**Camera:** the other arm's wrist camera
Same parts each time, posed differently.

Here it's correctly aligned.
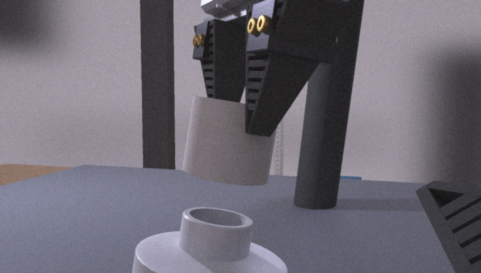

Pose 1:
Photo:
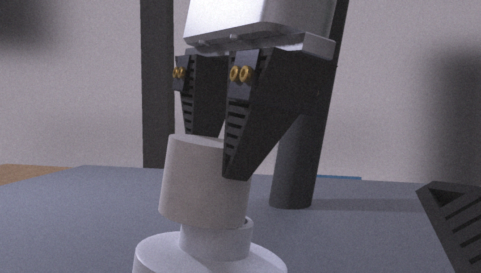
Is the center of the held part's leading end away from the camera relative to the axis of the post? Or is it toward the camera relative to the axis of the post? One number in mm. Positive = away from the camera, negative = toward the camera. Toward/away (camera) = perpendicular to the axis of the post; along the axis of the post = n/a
-3
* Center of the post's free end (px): (218, 216)
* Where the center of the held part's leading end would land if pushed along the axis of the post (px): (201, 215)

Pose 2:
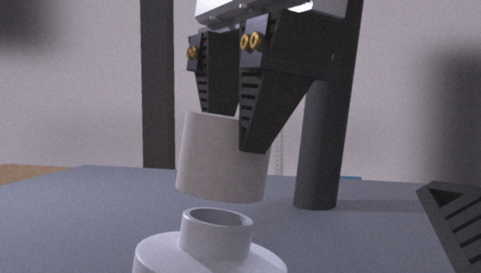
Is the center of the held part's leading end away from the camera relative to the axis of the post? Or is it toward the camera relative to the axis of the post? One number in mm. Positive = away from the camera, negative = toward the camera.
-5
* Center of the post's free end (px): (218, 216)
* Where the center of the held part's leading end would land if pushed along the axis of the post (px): (215, 219)

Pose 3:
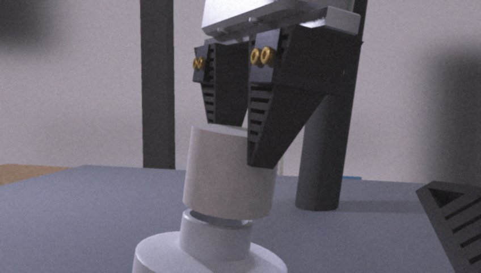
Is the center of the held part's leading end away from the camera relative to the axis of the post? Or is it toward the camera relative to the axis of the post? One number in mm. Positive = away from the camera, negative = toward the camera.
-7
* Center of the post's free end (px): (218, 216)
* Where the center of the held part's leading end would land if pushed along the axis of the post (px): (224, 221)

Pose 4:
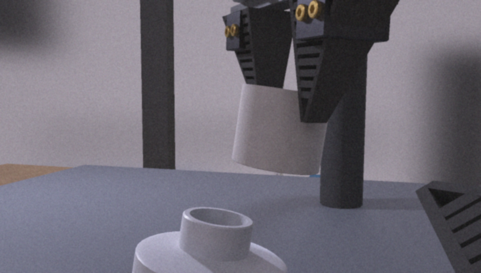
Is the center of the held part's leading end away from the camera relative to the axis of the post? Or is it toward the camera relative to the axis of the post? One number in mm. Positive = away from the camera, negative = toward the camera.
-2
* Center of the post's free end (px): (218, 216)
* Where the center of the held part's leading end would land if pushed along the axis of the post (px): (265, 225)

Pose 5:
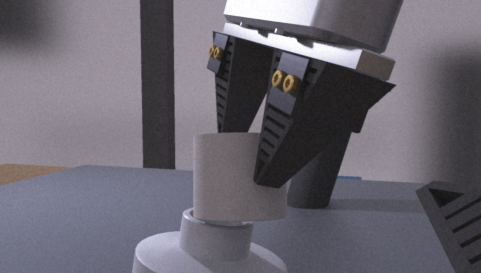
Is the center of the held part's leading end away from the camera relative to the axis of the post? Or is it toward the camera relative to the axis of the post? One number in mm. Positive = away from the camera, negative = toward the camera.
-15
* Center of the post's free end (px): (218, 216)
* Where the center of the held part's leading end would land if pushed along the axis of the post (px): (238, 230)
